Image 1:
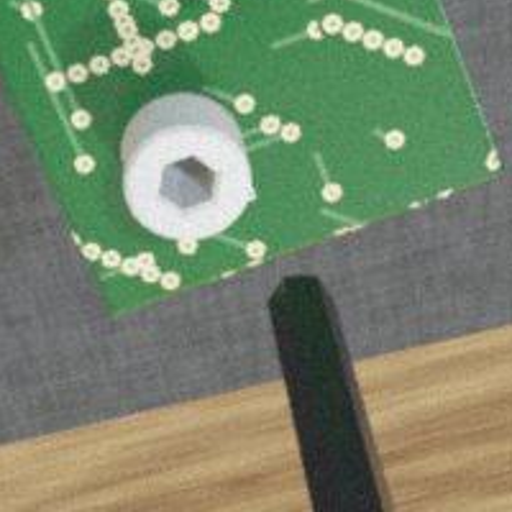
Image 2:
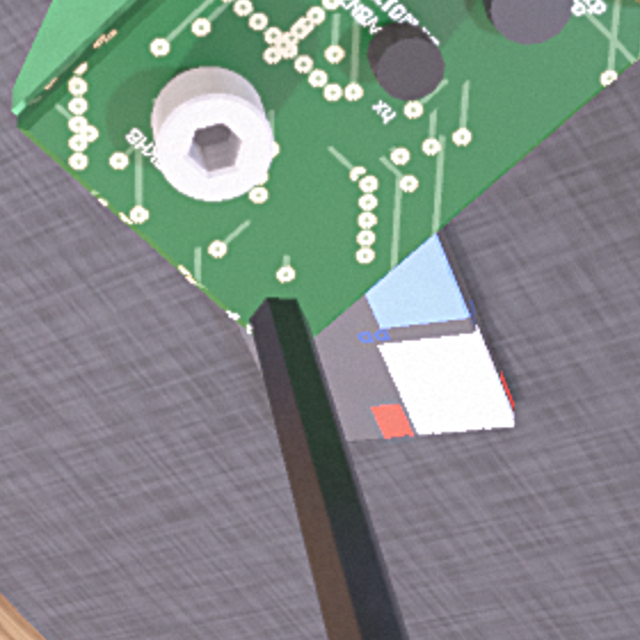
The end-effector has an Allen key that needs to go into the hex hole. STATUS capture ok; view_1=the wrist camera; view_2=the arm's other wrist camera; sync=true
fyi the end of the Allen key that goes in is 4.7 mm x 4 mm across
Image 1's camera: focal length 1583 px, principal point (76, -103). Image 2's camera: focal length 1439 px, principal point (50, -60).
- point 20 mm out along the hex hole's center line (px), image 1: (207, 320)
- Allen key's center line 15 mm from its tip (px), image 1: (333, 430)
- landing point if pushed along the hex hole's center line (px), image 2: (247, 209)
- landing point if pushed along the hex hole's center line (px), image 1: (269, 180)
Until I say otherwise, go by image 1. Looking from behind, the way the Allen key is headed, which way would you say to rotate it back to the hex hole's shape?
Counterclockwise.
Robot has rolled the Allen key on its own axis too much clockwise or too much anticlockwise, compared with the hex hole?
clockwise
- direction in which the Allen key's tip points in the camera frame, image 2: [0.00, -0.29, 0.96]
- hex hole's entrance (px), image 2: (215, 149)
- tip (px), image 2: (278, 319)
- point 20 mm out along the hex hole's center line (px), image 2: (245, 264)
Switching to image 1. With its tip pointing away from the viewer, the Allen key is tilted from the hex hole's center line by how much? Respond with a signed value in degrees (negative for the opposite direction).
0.0
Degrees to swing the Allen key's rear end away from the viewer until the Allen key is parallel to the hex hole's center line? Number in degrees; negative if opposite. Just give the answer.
0.0
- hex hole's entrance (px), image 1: (187, 185)
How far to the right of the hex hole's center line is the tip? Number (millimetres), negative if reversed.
6.5
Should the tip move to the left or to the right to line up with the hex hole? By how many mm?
6.5 mm left
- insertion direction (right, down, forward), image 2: [0.00, -0.29, 0.96]
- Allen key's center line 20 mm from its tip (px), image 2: (326, 488)
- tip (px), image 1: (299, 299)
